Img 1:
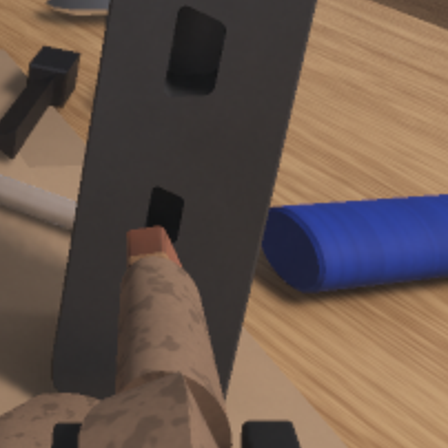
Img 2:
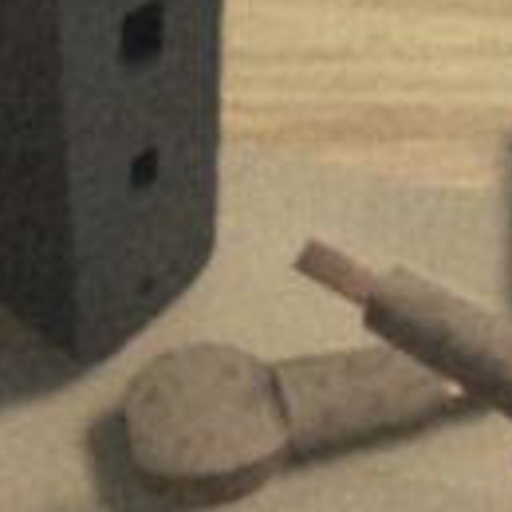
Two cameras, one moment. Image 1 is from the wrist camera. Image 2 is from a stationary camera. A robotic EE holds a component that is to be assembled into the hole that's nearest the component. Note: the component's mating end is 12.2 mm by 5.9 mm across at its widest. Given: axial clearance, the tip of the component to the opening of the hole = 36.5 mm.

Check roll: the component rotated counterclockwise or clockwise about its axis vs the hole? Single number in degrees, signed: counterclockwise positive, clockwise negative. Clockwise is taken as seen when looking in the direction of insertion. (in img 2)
32

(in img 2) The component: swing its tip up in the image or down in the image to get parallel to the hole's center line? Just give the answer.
Up

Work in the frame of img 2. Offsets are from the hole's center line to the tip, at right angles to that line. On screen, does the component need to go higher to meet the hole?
No

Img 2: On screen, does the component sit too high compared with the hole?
Yes

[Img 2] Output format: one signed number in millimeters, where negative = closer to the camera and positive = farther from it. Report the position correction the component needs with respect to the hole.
10

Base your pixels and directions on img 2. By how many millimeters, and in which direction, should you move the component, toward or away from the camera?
10 mm away from the camera
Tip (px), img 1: (157, 254)
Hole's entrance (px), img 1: (163, 218)
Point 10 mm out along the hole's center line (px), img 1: (159, 241)
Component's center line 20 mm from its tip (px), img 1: (163, 323)
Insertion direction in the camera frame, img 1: [0.11, -0.31, 0.95]
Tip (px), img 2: (309, 255)
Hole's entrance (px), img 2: (143, 172)
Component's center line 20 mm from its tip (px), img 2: (415, 315)
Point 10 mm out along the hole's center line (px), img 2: (187, 205)
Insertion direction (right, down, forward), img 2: [-0.75, -0.58, 0.32]
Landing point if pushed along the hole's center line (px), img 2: (144, 131)
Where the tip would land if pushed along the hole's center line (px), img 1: (174, 167)

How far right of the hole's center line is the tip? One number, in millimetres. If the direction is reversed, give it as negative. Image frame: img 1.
0

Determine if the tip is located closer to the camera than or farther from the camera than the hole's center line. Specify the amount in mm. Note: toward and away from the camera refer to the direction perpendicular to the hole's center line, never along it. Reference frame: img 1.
11 mm closer
